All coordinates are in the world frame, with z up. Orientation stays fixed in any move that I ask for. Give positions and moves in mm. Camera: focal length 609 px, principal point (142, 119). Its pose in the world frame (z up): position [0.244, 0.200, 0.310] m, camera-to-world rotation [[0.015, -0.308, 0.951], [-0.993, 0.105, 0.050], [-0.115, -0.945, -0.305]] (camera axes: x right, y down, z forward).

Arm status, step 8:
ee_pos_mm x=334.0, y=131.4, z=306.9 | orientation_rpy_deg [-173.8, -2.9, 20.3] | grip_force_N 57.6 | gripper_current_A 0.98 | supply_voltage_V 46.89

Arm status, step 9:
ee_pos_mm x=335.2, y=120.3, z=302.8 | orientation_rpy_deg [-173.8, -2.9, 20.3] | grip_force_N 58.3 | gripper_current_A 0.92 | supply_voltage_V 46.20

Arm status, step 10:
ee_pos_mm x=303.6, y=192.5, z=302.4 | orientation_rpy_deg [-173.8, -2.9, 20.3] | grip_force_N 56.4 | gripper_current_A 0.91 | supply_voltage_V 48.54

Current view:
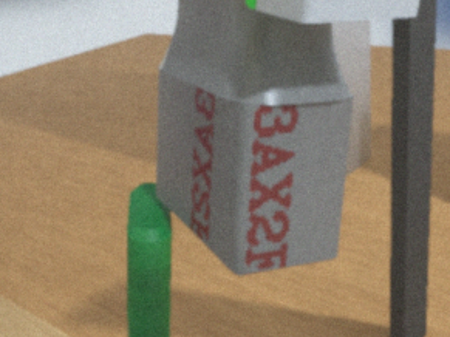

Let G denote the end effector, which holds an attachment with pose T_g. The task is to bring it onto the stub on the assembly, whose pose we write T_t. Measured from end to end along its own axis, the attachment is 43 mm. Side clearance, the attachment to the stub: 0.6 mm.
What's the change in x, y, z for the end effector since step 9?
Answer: x=-31.6, y=72.2, z=-0.4
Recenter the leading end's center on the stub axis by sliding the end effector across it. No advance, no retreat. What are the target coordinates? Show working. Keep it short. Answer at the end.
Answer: Now at x=303.6, y=192.5, z=302.4
Move by x=7.1, y=9.2, z=1.2
x: 303.6 + 7.1 = 310.7
y: 192.5 + 9.2 = 201.7
z: 302.4 + 1.2 = 303.6
Final answer: x=310.7, y=201.7, z=303.6
